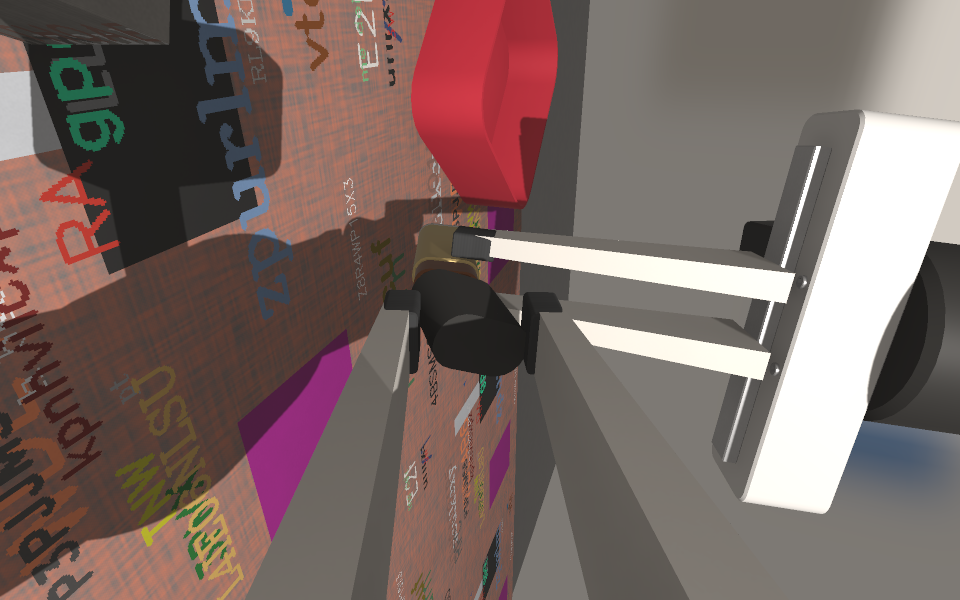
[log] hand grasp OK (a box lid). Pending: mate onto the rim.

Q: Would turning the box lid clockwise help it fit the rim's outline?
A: No.
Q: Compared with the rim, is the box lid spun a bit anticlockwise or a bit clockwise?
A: clockwise
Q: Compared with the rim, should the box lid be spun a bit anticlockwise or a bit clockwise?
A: anticlockwise
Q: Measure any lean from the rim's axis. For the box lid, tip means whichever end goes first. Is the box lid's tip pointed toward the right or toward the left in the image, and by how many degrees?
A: Toward the left, 14°
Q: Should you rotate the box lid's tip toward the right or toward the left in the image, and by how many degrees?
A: Toward the right, 14°
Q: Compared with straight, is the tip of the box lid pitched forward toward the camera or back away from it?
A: The tip is pitched forward toward the camera.
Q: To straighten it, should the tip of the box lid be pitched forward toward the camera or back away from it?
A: The tip should be pitched back away from the camera.
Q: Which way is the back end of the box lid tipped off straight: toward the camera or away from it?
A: The back end is tipped away from the camera.
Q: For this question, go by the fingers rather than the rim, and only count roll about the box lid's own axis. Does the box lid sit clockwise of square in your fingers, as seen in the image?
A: Yes
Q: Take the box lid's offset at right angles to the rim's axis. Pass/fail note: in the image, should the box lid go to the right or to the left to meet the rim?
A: To the left
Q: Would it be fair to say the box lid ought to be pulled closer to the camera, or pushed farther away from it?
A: pushed
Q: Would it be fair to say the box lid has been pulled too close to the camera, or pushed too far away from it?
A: pulled
